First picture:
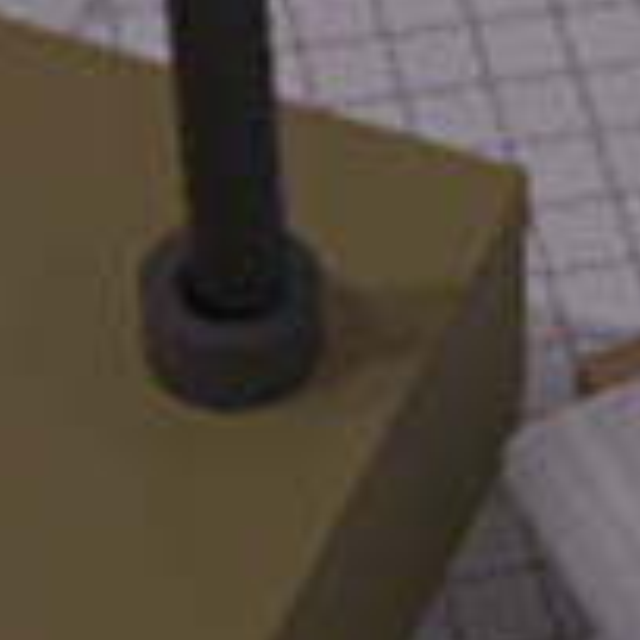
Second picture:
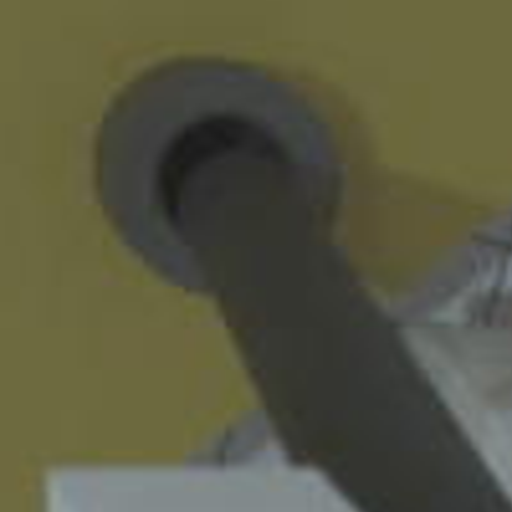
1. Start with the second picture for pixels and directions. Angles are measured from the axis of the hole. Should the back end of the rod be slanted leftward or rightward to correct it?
It should be slanted rightward.
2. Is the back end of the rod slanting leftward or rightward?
It slants leftward.
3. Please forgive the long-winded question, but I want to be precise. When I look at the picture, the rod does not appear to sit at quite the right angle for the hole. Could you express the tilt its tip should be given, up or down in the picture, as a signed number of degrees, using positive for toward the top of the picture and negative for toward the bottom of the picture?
-6°
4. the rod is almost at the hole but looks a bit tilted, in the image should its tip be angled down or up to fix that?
its tip should be angled down.
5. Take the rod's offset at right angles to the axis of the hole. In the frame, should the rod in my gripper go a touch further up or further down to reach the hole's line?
up
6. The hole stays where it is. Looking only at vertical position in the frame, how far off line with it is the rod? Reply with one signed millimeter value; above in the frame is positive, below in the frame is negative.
-1.6 mm
